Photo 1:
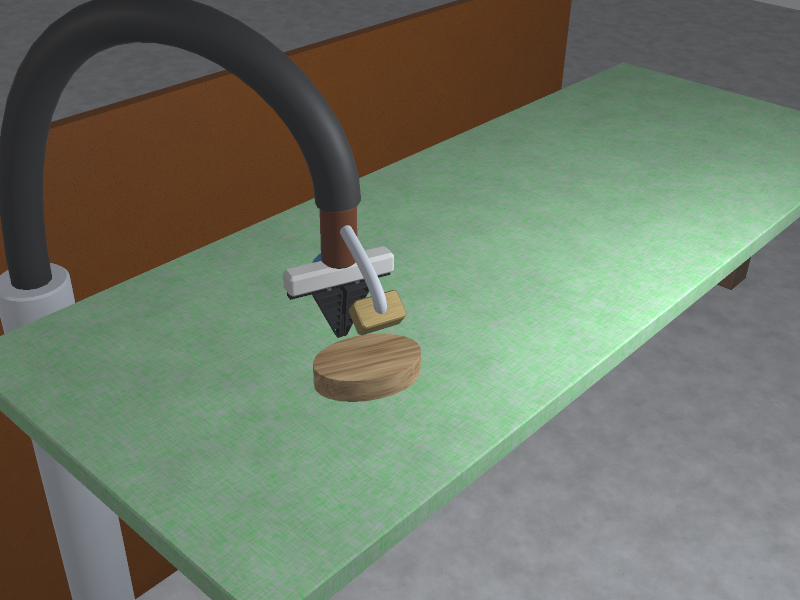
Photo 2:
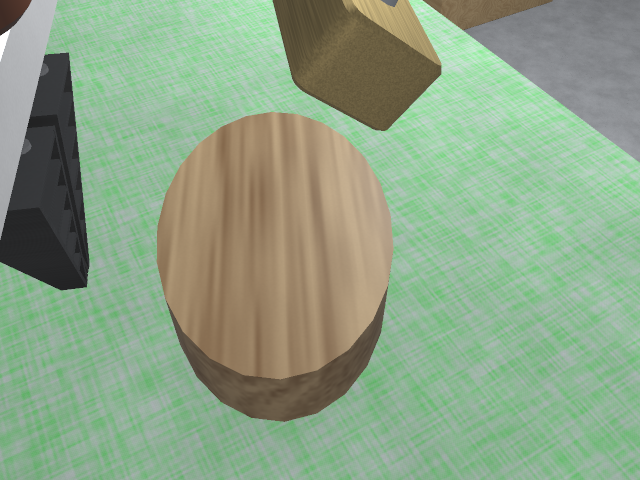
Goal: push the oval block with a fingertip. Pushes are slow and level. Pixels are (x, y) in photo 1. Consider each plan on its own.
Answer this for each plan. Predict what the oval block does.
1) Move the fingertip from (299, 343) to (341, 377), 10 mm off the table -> It slides, and turns counterclockwise by about 25° (seen from above).
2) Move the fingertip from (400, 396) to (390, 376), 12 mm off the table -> It slides, and turns counterclockwise by about 5° (seen from above).
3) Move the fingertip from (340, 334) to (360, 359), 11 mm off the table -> It slides along with almost no turn.
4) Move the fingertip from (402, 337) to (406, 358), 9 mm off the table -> It slides, and turns clockwise by about 20° (seen from above).
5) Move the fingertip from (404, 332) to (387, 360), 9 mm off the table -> It slides, and turns clockwise by about 10° (seen from above).
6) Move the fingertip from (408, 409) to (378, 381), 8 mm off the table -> It slides along with almost no turn.
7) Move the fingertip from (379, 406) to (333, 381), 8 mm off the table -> It slides, and turns clockwise by about 35° (seen from above).
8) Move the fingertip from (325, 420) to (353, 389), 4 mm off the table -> It slides along with almost no turn.
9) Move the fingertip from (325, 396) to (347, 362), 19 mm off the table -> It slides, and turns clockwise by about 25° (seen from above).
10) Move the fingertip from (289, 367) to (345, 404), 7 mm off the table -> It slides, and turns counterclockwise by about 40° (seen from above).
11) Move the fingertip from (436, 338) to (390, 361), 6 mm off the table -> It slides along with almost no turn.
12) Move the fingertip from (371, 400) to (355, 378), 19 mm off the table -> It slides, and turns clockwise by about 10° (seen from above).
